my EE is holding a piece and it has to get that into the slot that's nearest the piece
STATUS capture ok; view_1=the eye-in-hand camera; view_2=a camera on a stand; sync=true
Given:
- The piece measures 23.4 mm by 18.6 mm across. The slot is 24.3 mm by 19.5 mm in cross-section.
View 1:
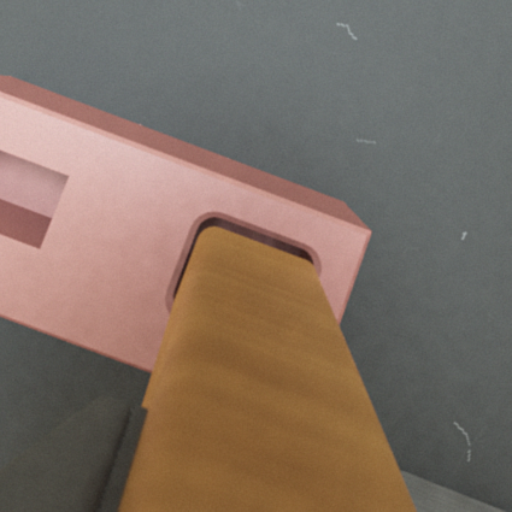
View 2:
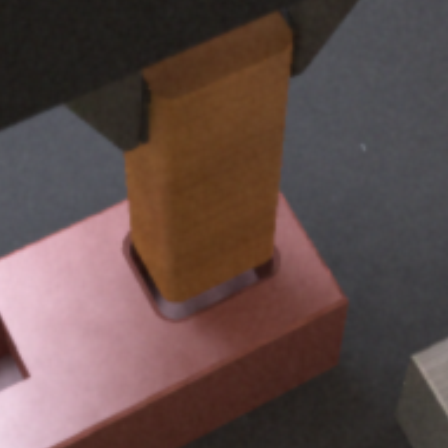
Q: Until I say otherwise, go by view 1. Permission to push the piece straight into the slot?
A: Yes. It's lined up and straight, so guide it straight in.

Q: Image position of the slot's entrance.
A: (243, 283)

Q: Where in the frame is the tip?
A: (245, 292)

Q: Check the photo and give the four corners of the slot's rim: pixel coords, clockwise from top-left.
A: (203, 213), (320, 257), (285, 354), (166, 310)

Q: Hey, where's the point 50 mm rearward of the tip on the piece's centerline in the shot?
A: (249, 472)

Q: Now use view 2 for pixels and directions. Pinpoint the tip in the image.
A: (202, 242)

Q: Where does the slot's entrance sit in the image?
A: (201, 253)

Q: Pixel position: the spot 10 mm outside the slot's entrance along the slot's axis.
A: (201, 229)

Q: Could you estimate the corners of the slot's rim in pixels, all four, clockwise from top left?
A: (122, 239), (233, 187), (280, 266), (168, 322)

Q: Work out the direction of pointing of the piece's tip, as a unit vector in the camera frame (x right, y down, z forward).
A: [-0.05, 0.56, 0.82]

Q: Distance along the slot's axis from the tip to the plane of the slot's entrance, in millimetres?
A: 4.6 mm

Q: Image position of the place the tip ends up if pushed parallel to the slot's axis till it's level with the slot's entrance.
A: (202, 252)

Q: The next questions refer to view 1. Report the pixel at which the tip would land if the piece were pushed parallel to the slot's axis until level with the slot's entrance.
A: (244, 283)
